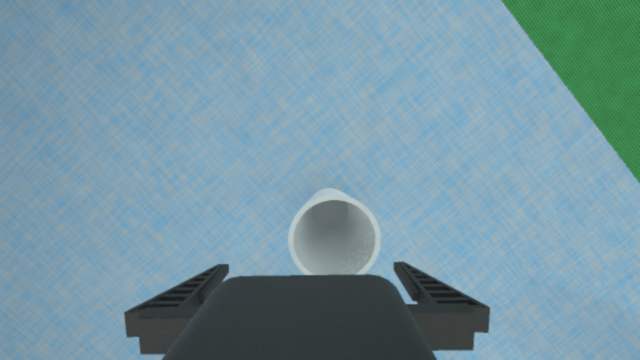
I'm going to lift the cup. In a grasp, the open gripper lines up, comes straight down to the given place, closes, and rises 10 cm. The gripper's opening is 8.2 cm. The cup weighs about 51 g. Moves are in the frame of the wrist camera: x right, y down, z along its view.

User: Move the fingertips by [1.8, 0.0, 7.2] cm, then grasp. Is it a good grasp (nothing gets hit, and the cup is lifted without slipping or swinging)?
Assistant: Yes.

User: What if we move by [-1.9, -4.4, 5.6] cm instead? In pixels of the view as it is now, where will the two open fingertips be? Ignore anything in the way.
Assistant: [230, 179] and [345, 177]
